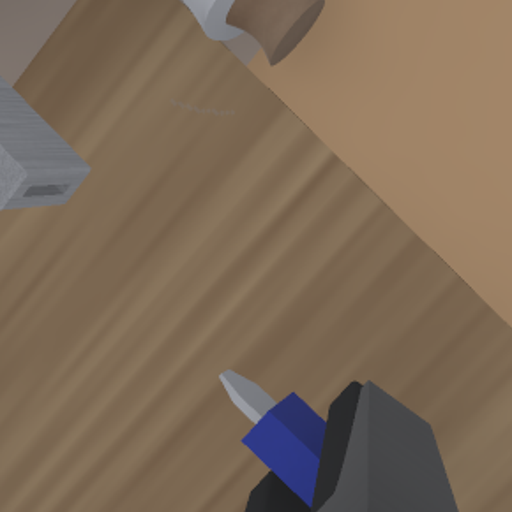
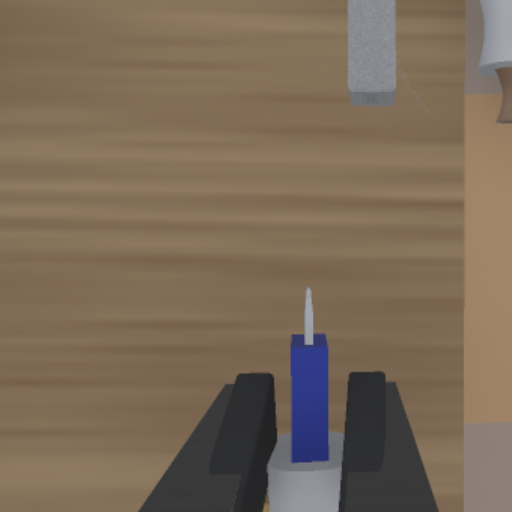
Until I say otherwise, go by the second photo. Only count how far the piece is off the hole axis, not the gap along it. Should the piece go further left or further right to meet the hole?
right
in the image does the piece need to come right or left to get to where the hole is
right
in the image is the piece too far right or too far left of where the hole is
too far left
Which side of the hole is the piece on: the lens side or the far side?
the far side
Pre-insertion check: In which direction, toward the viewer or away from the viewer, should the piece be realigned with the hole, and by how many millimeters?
Toward the viewer, 19 mm
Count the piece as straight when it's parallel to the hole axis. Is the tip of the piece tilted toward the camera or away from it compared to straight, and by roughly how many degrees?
Toward the camera, 4°
